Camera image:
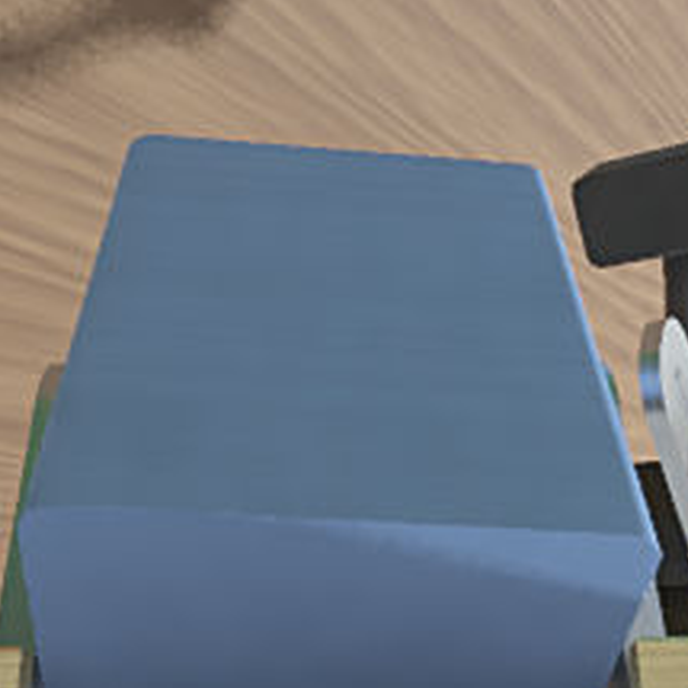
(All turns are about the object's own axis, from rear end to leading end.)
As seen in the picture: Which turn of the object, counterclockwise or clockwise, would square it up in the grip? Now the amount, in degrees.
5° counterclockwise
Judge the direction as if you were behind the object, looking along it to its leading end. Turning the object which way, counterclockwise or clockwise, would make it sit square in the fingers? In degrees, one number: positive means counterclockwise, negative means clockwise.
+5
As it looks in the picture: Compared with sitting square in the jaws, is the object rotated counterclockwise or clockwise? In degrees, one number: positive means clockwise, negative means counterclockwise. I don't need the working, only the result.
+5
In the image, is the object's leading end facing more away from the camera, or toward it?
Away
